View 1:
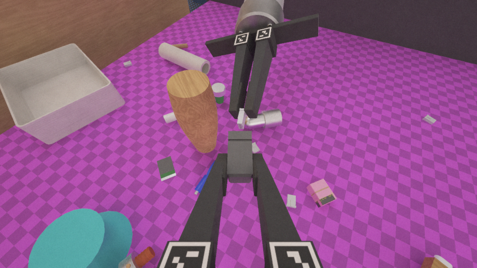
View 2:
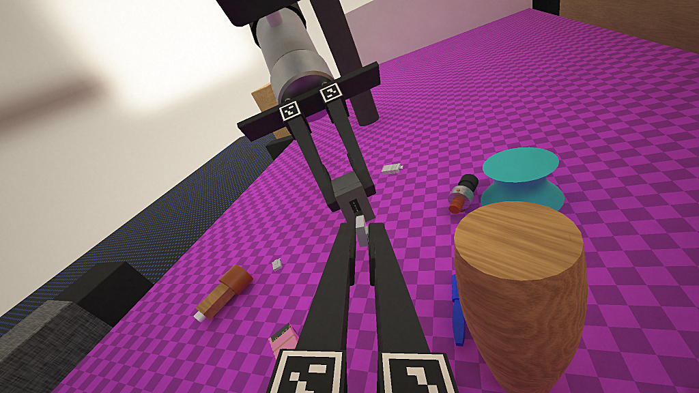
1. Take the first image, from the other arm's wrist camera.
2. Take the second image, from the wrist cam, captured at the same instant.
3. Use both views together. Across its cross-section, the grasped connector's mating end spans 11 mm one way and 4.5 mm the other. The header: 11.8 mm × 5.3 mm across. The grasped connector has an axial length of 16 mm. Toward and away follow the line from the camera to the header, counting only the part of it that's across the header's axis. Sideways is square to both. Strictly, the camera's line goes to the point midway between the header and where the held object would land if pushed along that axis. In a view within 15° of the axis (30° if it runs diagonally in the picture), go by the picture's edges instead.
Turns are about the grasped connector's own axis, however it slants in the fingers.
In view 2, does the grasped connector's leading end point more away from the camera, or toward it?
away

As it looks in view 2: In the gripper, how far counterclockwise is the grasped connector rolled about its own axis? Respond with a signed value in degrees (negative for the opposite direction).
+13

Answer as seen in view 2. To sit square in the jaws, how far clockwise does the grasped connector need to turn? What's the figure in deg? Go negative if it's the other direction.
+13

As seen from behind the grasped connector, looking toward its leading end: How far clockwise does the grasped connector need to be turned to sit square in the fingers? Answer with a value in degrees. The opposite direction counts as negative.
+13
